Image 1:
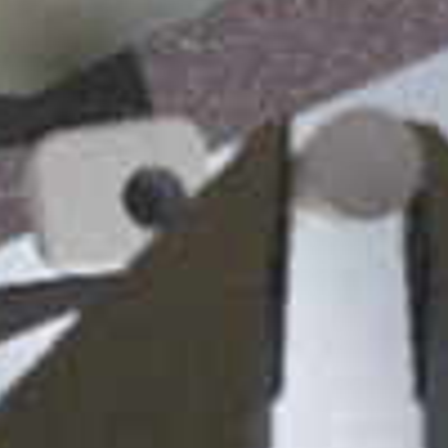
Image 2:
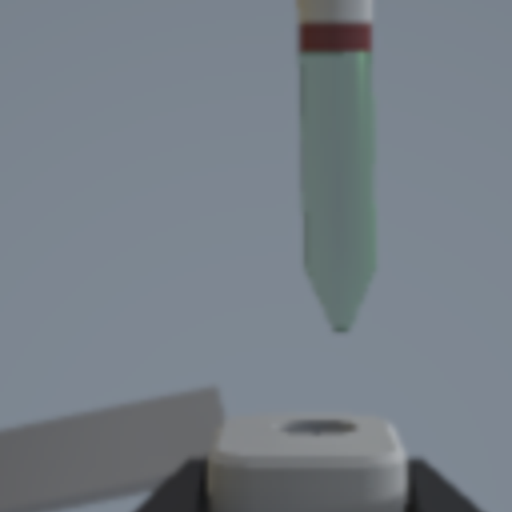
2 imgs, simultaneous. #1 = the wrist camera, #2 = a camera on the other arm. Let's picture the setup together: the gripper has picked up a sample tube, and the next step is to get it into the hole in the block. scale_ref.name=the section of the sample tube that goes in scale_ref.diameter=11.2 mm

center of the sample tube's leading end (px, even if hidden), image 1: (271, 203)
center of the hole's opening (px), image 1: (154, 197)
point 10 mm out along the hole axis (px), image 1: (162, 195)
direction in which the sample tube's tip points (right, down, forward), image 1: [-0.14, 0.11, 0.98]
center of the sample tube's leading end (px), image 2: (341, 329)
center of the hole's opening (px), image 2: (315, 426)
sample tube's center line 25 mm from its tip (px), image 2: (338, 172)
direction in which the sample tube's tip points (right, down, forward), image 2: [0.03, 0.94, 0.34]
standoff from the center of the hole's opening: 12.1 mm
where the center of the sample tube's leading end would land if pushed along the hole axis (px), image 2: (340, 404)
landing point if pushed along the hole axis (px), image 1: (258, 205)

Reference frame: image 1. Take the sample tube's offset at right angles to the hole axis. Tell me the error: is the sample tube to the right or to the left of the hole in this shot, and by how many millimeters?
To the right, 19.3 millimeters

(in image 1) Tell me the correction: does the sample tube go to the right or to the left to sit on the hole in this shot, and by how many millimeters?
To the left, 19.3 millimeters

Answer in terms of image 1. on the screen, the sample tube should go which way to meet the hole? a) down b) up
b

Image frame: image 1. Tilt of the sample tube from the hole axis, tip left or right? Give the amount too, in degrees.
5.1 degrees right

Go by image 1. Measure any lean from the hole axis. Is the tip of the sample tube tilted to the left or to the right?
The tip is tilted to the right.

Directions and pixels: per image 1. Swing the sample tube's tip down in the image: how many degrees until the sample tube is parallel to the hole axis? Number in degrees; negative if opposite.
-0.8

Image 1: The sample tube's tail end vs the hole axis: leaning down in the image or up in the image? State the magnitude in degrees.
0.8 degrees up

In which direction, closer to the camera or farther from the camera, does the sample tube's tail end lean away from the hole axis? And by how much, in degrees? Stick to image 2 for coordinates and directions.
5.0 degrees closer

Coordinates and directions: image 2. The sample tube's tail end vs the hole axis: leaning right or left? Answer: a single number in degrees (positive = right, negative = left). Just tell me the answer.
-1.5

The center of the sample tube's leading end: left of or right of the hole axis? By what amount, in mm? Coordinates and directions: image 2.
3.8 mm right

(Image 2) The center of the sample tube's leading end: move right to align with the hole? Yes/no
no
